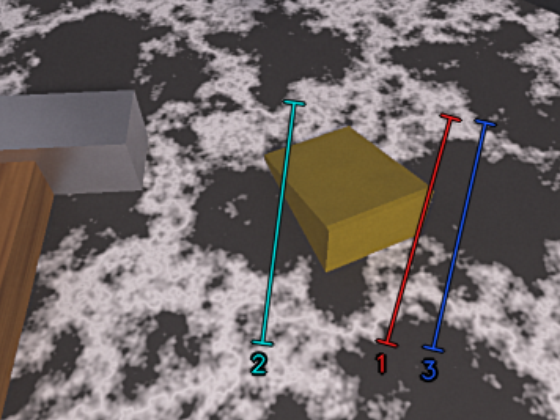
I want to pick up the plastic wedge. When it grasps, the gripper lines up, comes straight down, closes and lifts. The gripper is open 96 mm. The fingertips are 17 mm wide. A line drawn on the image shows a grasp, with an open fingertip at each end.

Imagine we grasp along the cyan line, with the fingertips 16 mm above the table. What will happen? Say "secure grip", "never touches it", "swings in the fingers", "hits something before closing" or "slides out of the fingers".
slides out of the fingers
